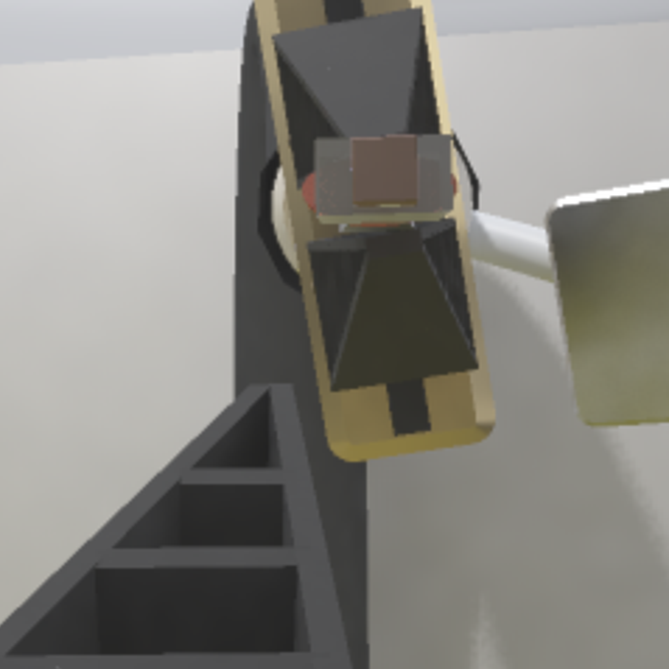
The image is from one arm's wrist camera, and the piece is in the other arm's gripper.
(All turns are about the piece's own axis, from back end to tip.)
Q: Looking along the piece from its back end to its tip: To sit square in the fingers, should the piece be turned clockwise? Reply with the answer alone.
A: yes
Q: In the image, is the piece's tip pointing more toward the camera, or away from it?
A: toward
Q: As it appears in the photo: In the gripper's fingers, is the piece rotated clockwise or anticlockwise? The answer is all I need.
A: clockwise
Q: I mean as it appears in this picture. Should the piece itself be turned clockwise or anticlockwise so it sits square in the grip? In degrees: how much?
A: 8° anticlockwise
